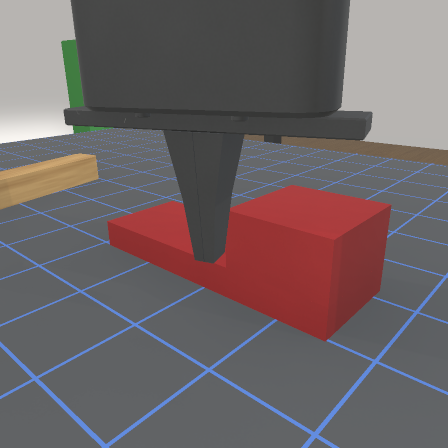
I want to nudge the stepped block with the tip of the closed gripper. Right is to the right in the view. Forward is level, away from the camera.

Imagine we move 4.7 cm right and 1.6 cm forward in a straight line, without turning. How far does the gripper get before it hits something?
About 1.9 cm
